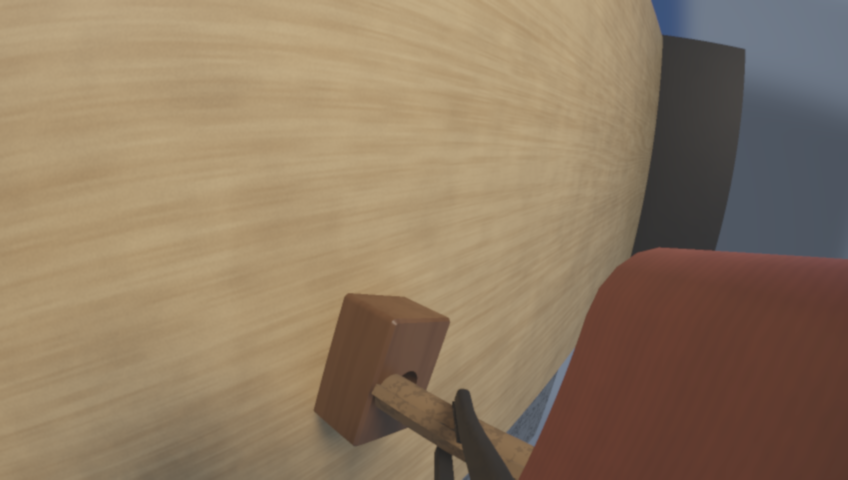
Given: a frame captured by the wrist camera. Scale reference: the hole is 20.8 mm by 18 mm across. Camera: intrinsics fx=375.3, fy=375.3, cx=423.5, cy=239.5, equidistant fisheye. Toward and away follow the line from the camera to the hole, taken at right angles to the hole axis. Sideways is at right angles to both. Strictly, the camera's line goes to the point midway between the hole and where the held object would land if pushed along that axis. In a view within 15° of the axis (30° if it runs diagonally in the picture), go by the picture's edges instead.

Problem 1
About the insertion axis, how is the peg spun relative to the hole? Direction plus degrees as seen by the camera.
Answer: CW 17°
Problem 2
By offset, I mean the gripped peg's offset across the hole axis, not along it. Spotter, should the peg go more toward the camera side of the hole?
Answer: No
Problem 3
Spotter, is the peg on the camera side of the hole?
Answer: Yes
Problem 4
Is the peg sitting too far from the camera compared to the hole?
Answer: No
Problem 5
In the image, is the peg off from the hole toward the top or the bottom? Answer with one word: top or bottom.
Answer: bottom
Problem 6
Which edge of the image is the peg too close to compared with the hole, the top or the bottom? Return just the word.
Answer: bottom
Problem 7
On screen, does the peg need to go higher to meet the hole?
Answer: Yes
